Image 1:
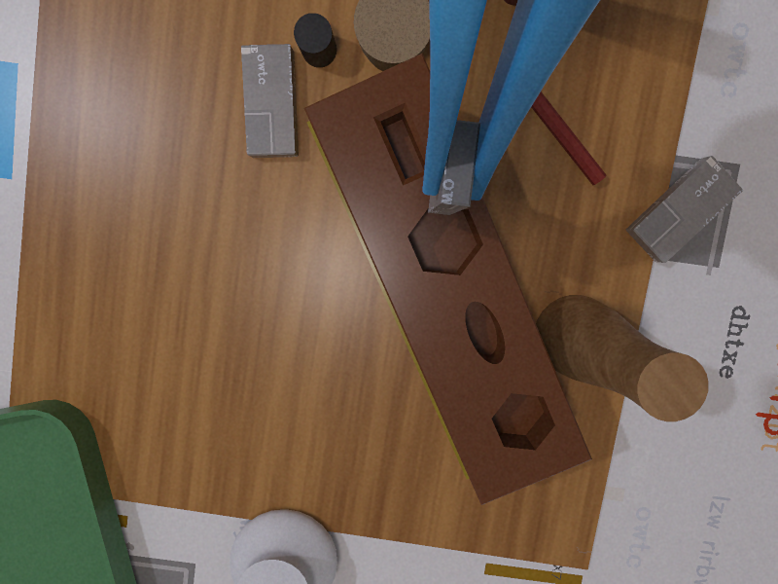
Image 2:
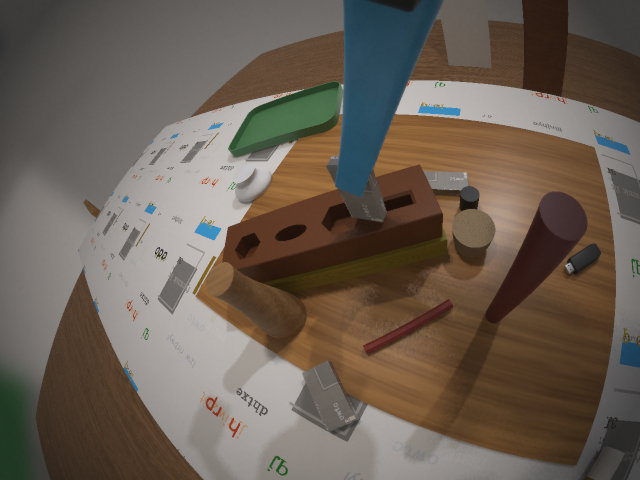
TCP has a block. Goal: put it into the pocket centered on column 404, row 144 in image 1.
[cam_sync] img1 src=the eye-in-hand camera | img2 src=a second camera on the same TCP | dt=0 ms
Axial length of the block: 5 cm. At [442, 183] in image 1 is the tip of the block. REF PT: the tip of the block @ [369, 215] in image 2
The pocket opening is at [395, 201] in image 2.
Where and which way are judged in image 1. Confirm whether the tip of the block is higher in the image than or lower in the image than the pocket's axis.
Lower
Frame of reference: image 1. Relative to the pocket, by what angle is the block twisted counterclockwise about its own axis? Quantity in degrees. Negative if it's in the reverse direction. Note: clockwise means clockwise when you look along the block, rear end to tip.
-30
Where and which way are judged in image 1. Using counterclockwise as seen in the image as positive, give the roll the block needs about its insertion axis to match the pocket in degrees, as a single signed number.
30
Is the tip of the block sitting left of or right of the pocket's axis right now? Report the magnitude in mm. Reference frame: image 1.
Right, 15 mm
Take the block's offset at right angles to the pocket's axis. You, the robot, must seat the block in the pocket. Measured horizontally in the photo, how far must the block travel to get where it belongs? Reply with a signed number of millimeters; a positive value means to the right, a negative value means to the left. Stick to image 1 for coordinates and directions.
-15 mm
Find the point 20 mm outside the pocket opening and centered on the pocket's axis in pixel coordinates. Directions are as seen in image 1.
[405, 132]
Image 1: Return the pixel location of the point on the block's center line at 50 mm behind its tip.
[460, 163]
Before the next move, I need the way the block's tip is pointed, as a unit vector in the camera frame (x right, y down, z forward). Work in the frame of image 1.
[0.00, -0.10, 0.99]
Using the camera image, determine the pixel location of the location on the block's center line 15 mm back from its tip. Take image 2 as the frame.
[363, 201]
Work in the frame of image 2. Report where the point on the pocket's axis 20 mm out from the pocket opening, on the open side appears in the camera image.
[390, 182]
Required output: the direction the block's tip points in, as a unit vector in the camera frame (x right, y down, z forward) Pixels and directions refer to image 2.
[0.38, 0.50, 0.78]
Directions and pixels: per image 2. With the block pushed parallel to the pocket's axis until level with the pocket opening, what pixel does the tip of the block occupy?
[370, 217]
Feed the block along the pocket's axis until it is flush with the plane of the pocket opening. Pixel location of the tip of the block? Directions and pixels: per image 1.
[441, 184]
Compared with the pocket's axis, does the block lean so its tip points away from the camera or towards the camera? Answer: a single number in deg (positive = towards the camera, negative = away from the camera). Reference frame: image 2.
0
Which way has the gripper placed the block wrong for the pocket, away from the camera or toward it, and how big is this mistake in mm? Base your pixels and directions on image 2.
Toward the camera, 7 mm.
